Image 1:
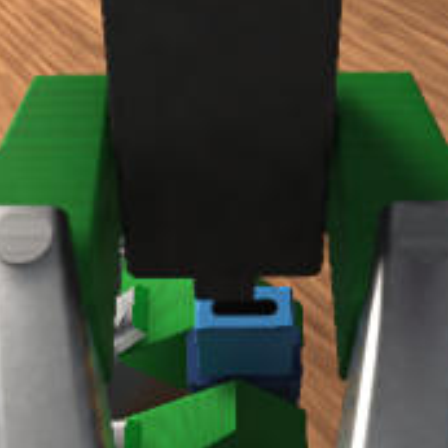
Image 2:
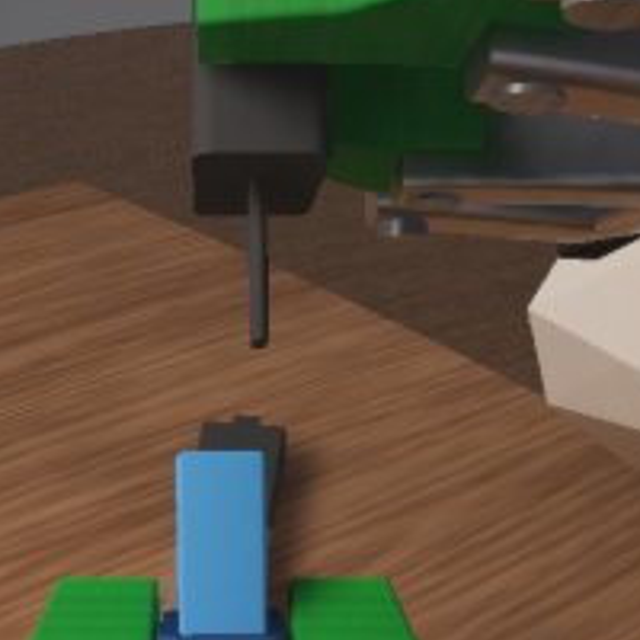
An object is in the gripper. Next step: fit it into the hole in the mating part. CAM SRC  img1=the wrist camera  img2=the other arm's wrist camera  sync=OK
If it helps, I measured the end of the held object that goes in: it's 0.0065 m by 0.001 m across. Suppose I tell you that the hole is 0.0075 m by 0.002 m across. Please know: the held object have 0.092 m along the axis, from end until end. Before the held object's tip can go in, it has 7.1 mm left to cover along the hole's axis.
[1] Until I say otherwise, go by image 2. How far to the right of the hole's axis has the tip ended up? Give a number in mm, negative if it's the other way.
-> 2.8

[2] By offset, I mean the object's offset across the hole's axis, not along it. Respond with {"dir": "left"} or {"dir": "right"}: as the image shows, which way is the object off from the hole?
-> {"dir": "right"}

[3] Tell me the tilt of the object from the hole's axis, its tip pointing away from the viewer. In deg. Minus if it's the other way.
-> -1

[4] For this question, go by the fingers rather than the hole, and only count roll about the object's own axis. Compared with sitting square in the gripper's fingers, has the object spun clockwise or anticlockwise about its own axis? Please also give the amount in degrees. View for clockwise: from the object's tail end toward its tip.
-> 0°

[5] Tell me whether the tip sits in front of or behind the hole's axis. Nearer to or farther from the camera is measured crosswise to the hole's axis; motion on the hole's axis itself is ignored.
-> in front
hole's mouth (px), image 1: [244, 307]
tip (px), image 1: [224, 297]
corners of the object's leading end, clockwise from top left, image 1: [194, 293], [254, 292], [254, 300], [194, 301]
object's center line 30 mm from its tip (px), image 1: [222, 110]
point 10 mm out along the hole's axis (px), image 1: [244, 260]
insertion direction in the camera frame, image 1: [0.02, 0.66, 0.75]
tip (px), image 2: [259, 344]
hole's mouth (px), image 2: [219, 451]
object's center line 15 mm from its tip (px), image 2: [255, 129]
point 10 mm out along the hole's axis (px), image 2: [217, 306]
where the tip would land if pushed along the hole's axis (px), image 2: [260, 450]
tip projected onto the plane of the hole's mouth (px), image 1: [225, 328]
